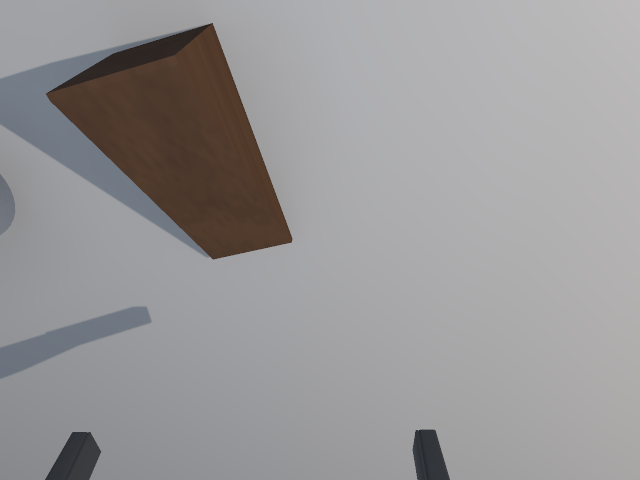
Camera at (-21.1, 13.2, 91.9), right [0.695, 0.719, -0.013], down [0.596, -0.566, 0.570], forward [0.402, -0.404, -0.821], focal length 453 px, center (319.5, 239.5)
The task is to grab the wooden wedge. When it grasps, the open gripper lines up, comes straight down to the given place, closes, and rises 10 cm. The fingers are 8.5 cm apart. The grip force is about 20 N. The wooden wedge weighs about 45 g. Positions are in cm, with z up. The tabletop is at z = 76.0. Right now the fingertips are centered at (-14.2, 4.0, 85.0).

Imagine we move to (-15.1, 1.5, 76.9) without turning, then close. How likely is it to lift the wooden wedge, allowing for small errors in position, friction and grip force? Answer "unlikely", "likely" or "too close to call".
unlikely
